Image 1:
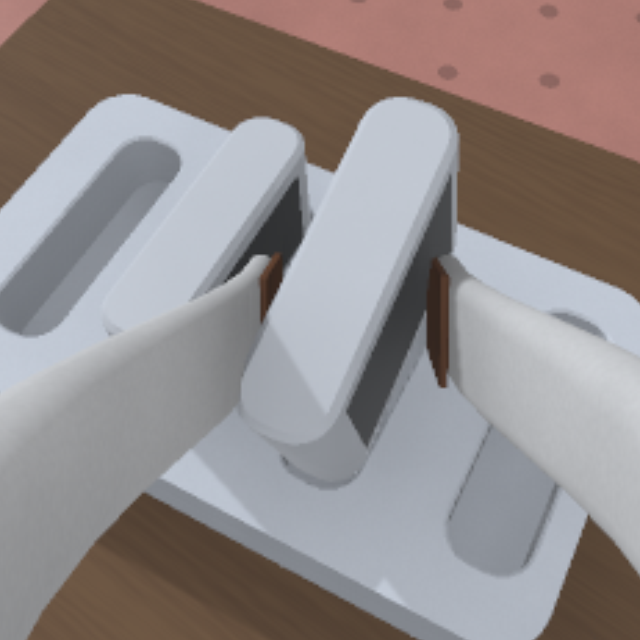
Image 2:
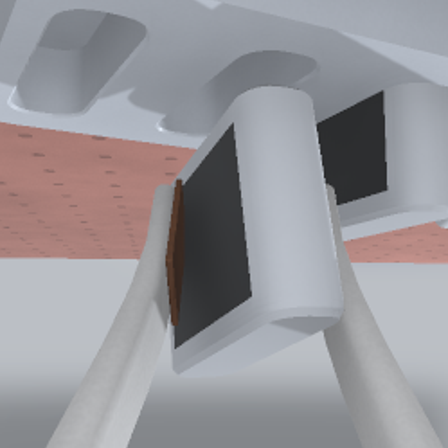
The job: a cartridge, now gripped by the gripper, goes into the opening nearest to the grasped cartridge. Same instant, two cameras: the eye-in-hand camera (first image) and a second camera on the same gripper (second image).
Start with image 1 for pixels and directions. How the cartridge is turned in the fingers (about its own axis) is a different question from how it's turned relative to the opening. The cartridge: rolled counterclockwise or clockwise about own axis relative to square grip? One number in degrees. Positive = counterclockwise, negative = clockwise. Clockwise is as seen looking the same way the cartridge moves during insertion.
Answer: -24
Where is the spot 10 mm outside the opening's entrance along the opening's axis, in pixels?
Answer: (373, 334)
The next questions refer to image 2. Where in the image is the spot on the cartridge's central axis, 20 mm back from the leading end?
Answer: (236, 239)
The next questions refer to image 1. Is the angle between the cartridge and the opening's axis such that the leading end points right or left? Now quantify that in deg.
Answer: 5 deg right
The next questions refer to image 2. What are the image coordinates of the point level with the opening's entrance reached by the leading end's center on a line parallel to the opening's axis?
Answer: (228, 98)
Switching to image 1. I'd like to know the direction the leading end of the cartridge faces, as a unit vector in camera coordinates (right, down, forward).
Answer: [0.10, 0.36, 0.93]
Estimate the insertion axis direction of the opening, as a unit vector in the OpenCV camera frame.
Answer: [0.00, 0.54, 0.84]
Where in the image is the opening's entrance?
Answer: (372, 357)
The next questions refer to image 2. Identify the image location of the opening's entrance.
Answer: (228, 101)
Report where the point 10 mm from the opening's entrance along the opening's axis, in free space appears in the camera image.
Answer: (228, 145)
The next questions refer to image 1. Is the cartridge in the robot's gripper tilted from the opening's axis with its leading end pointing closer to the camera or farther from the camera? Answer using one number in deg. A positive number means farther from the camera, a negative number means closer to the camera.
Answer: 12
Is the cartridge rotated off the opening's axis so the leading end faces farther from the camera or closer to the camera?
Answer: Farther
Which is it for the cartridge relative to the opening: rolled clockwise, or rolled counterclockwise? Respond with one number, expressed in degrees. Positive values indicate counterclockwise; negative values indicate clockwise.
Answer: 3
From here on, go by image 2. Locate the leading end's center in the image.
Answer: (227, 151)
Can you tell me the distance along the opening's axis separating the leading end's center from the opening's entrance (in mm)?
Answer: 12.0
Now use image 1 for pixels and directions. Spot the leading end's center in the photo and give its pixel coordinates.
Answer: (373, 338)
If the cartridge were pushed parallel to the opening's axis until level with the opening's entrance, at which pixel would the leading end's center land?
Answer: (372, 366)
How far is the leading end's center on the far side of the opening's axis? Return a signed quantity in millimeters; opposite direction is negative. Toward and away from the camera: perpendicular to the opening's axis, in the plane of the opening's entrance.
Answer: -1.9
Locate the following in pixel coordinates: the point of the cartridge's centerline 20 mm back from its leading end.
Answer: (364, 305)
